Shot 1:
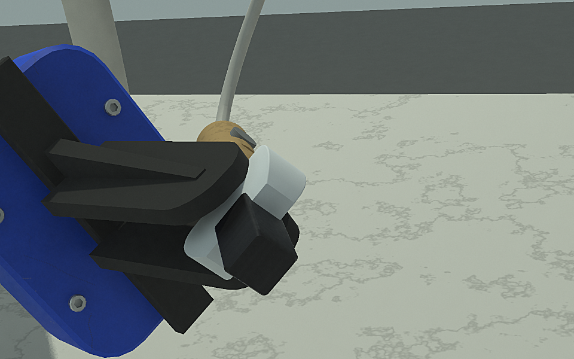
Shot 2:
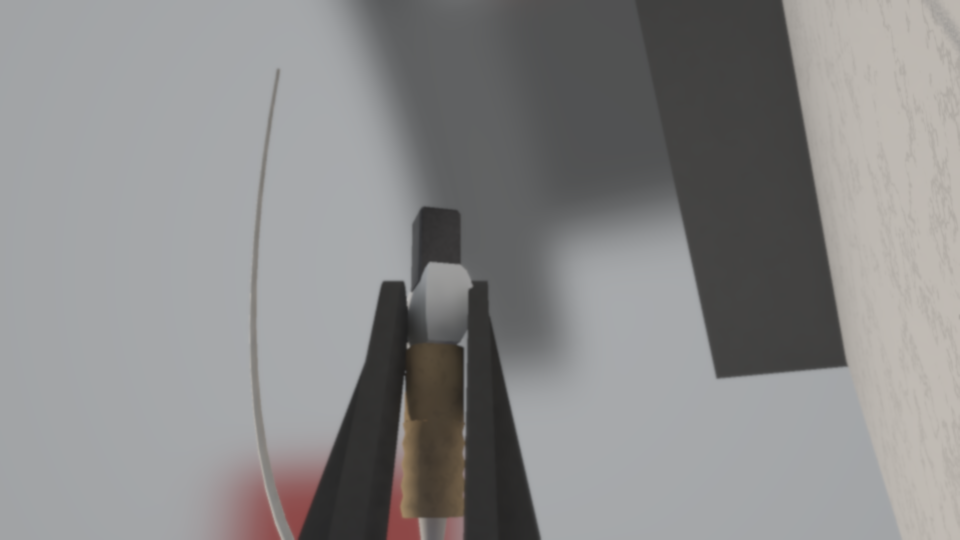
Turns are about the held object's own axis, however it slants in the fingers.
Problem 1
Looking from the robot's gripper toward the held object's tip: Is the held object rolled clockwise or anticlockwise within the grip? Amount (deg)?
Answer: Clockwise, 17°
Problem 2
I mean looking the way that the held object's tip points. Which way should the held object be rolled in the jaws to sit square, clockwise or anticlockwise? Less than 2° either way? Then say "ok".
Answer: Anticlockwise
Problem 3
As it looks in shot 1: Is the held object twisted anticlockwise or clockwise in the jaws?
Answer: Anticlockwise
